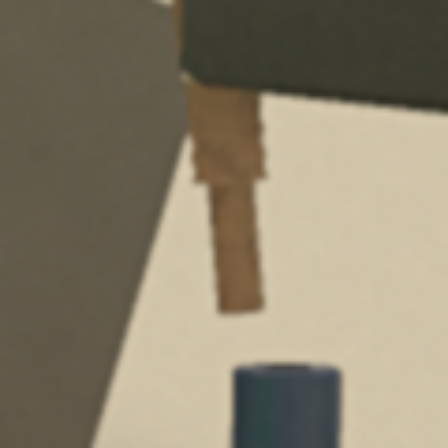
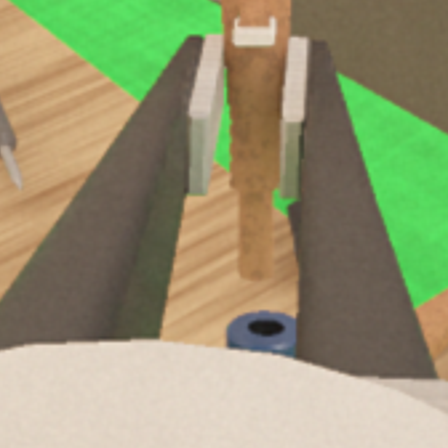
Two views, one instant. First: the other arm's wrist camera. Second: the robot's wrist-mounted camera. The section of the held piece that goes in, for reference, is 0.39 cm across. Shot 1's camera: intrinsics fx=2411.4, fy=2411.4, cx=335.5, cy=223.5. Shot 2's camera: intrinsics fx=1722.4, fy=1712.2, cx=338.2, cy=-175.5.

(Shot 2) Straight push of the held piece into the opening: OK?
No. Tilt the held piece's back end 2.4° right and 5.3° towards the camera, pivoting on its leading end. Shift the held piece 1.4 mm right and 3.8 mm towards the camera. Then push it straight in.
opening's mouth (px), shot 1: (287, 367)
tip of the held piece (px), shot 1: (241, 312)
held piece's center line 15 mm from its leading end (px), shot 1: (226, 128)
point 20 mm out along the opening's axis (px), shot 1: (290, 123)
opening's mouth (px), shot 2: (266, 327)
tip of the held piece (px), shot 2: (256, 275)
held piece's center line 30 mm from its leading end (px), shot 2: (255, 17)
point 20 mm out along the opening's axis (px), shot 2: (273, 160)
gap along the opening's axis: 4.6 mm
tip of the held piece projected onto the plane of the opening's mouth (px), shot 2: (255, 312)
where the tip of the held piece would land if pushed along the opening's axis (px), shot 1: (240, 368)
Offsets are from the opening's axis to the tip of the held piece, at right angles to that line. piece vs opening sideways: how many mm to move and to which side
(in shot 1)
3.8 mm, right
